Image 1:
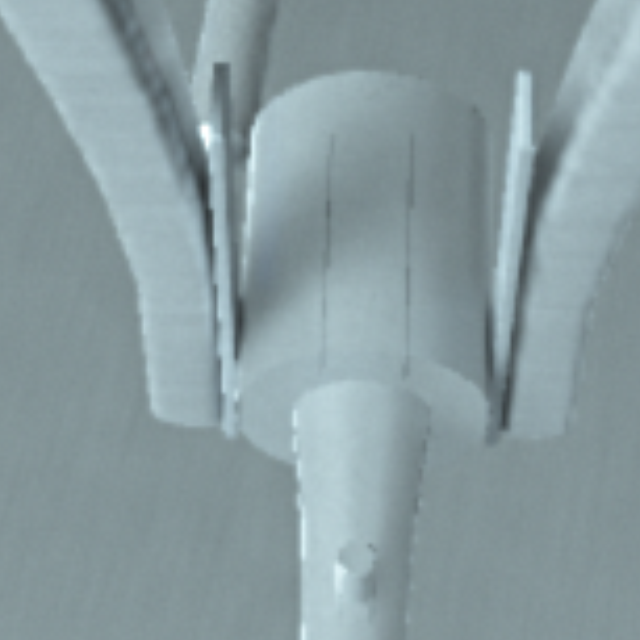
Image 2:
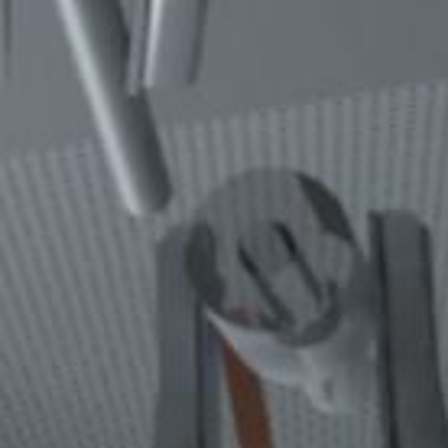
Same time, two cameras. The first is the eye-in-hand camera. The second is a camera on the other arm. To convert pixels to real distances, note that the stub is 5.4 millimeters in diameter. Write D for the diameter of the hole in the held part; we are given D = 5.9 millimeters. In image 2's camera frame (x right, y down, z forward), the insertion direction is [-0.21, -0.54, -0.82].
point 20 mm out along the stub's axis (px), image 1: [173, 372]
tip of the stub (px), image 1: [213, 162]

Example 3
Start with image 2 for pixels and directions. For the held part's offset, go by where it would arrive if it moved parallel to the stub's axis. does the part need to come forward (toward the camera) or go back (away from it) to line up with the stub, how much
back, 7.9 mm
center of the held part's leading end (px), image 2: [266, 247]
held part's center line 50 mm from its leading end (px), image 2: [334, 364]

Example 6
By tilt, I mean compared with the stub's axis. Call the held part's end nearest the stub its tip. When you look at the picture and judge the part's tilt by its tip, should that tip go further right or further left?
The tip should go further right.
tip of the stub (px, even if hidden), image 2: [148, 197]
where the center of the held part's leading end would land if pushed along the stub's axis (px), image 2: [265, 241]
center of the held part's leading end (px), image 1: [371, 141]
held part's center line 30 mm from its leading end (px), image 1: [359, 515]

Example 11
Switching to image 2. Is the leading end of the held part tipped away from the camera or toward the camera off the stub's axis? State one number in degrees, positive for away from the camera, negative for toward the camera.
-7

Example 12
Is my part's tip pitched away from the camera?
No.
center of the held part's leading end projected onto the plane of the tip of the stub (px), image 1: [373, 126]
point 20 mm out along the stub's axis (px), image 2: [173, 278]
